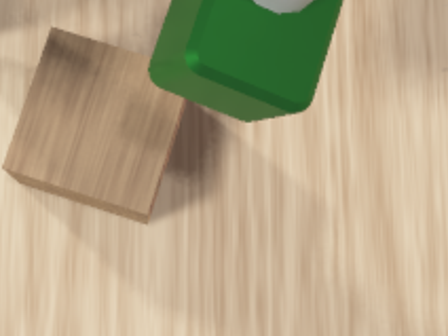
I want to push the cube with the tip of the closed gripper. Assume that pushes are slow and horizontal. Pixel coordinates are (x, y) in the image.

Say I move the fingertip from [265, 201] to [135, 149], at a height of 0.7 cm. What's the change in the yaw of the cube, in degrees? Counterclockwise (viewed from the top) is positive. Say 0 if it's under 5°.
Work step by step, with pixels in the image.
In the image, it goes mostly left.
The center of mass is at [101, 129]. Projected to the push's height, it's at [103, 136].
The push's line passes through the center of mass.
Pushing left, through the center of mass, slides it with almost no turn.
Answer: 0
